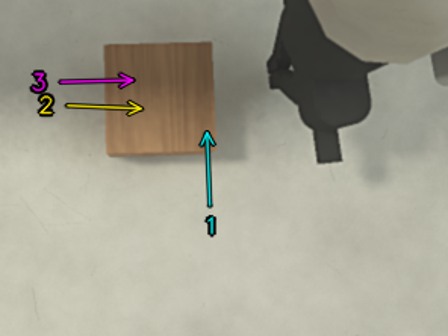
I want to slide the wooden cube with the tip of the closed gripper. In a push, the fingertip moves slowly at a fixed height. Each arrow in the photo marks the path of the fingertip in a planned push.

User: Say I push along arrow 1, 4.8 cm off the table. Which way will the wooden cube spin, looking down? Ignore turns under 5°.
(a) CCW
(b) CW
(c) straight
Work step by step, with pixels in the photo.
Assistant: The push goes from (209, 205) to (207, 132).
In the photo, it goes mostly up.
The center of mass is at (158, 103).
The push's line passes right of the center of mass.
Pushing up, right of the center of mass, turns it counterclockwise.
Answer: a
